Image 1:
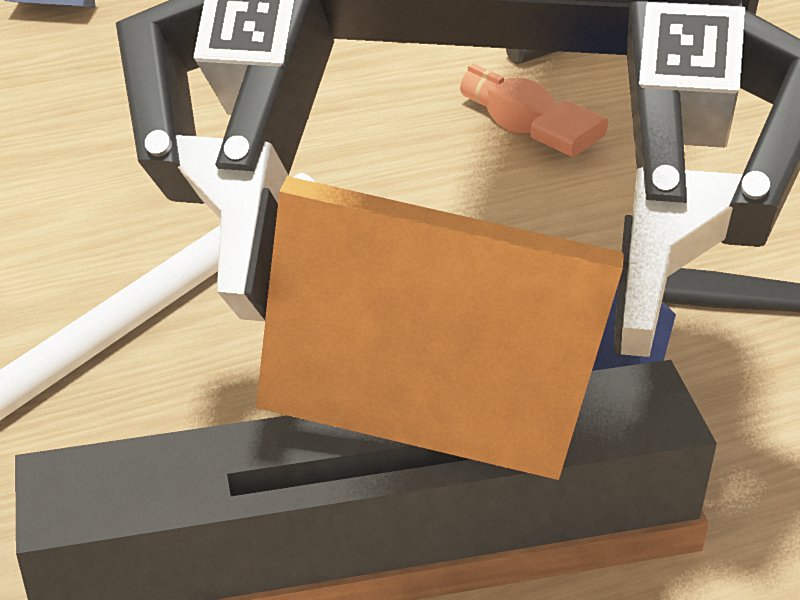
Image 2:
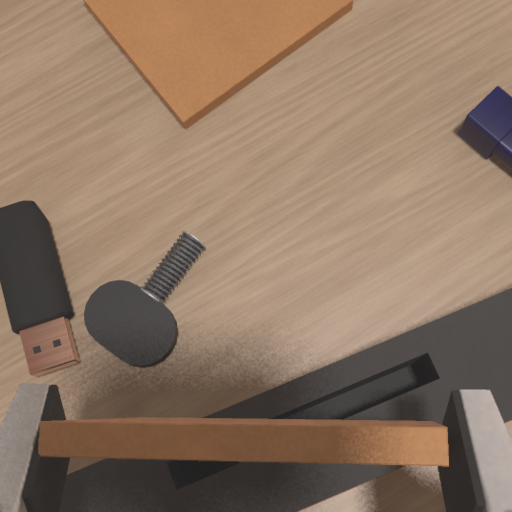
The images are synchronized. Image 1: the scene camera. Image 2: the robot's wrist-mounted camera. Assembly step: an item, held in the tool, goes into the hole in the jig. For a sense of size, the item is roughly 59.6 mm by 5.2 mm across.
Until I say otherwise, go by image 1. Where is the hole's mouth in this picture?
(383, 461)
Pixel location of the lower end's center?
(408, 435)
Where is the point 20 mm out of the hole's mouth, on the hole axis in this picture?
(384, 386)
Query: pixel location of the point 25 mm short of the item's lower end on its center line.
(428, 335)
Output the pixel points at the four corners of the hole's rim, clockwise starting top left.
(226, 473), (528, 428), (537, 449), (230, 496)
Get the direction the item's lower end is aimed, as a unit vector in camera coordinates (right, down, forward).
[-0.14, 0.78, 0.60]
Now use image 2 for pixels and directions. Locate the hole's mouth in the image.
(303, 420)
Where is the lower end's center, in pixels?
(282, 432)
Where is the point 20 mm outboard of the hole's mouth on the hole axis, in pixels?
(304, 415)
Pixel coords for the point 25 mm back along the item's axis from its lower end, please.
(262, 436)
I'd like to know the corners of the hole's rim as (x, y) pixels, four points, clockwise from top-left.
(166, 462), (427, 352), (440, 378), (176, 490)
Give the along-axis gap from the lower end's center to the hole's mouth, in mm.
5.4
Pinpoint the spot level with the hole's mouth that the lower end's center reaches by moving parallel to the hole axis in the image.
(283, 432)
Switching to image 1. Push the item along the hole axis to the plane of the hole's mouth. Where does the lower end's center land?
(407, 454)
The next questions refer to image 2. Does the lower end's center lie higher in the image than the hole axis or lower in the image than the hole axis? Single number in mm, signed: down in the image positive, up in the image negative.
+2.6
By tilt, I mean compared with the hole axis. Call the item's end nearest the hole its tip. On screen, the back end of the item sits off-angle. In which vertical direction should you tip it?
Up
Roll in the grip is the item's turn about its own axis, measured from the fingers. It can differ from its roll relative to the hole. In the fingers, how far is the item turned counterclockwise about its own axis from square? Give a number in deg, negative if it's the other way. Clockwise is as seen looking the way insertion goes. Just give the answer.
+0.2
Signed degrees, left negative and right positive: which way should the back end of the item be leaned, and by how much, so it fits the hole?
+7.2°
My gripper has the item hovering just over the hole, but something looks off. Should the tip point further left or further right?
Further left.
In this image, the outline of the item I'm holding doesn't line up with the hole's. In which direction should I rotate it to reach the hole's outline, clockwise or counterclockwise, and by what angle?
Counterclockwise, 23.3°.
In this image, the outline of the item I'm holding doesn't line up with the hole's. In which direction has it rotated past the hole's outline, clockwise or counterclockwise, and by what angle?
Clockwise, 23.3°.
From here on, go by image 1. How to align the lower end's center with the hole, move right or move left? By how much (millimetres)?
4.7 mm left
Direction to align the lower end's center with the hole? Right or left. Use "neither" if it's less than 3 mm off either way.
left
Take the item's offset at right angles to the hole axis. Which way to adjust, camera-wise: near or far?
Near.
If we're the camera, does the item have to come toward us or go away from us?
toward us
